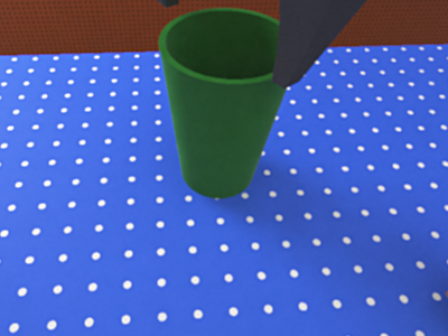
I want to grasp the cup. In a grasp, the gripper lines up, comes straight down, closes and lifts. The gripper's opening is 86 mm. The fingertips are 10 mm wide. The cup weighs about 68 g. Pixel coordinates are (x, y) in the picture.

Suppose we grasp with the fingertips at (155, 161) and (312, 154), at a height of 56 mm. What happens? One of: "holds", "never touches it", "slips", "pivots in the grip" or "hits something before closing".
slips
